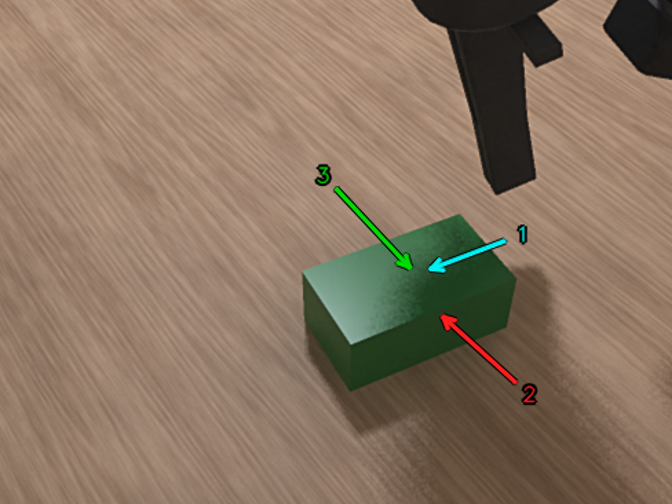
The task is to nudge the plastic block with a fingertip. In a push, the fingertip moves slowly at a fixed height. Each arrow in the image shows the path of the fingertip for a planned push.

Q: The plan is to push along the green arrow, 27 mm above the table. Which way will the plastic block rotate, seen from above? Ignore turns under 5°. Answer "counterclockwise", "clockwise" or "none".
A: clockwise
